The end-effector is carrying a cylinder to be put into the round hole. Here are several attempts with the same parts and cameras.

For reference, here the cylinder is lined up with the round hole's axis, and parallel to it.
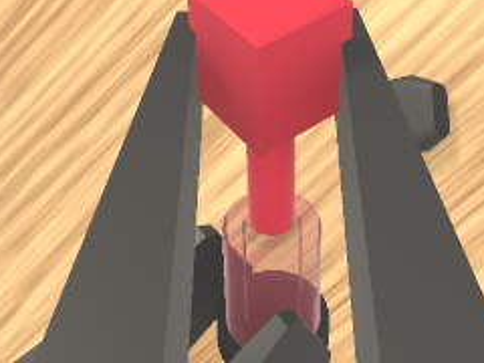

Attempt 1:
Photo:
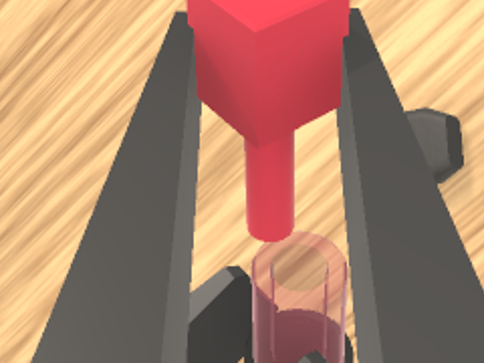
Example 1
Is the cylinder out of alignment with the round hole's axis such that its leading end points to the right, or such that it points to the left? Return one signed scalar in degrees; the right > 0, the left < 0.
0

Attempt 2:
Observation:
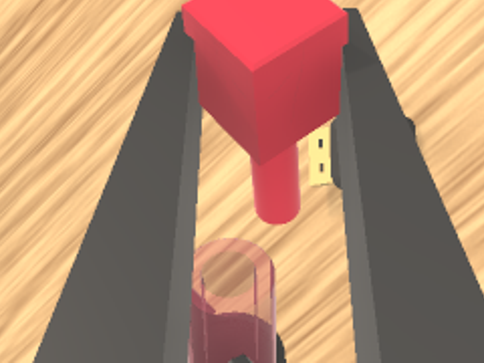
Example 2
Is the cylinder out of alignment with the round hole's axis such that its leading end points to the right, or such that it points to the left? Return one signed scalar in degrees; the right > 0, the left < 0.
2

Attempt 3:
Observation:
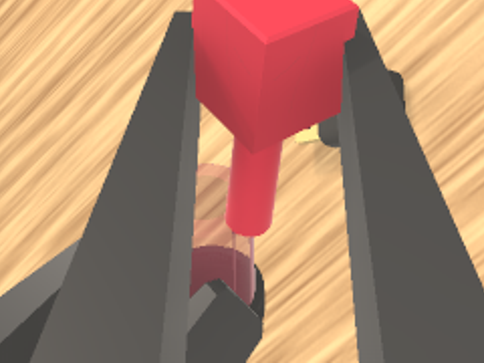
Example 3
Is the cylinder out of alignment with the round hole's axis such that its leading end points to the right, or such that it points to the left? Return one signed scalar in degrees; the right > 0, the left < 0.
-6
